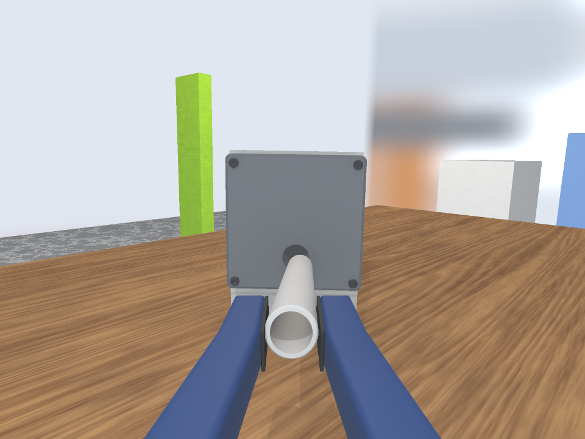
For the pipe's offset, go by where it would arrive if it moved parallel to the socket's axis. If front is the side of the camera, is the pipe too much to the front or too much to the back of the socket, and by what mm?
Too much to the back, 4.8 mm.
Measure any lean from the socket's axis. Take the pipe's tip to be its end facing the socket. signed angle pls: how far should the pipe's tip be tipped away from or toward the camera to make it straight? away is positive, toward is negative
-9°
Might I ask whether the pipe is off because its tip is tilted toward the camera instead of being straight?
No
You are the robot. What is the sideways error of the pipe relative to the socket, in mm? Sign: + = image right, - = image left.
+2.8 mm
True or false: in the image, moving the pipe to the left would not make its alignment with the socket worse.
True
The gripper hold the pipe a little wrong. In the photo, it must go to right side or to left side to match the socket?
Left side
